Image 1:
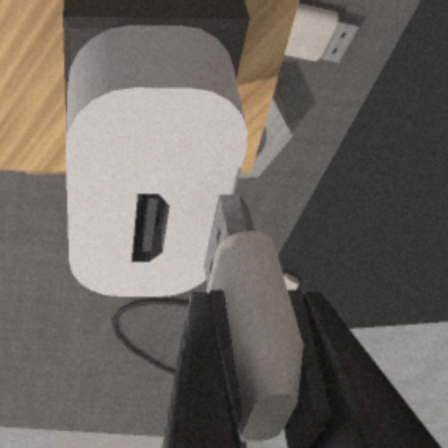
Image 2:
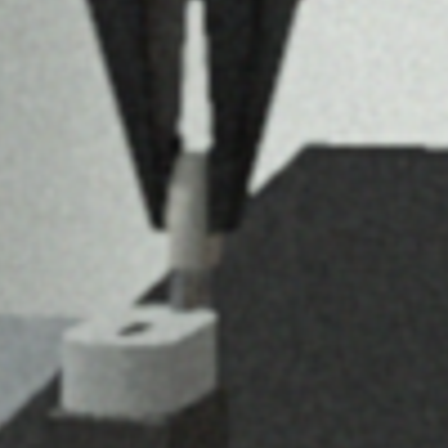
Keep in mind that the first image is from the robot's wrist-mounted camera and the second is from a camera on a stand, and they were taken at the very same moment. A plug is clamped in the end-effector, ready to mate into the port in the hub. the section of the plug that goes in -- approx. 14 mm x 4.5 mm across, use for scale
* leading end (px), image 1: (225, 230)
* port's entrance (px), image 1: (150, 230)
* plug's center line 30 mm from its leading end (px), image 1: (265, 405)
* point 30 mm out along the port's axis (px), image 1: (161, 394)
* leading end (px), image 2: (191, 308)
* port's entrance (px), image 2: (136, 328)
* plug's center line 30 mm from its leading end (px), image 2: (197, 162)
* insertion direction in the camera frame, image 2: [0.00, 0.99, 0.14]
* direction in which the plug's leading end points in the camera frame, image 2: [-0.04, 0.99, 0.13]
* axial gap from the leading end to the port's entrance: 4.1 mm
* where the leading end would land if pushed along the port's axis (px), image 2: (191, 328)
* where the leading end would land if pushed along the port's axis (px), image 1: (222, 211)
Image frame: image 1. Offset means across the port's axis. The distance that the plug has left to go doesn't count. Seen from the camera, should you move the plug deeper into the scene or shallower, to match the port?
Deeper
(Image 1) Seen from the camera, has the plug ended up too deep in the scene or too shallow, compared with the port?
Too shallow
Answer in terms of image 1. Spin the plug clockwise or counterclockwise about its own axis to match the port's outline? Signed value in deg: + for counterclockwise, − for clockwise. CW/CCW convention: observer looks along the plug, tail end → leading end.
-0.6
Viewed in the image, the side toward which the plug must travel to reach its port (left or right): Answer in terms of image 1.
Left
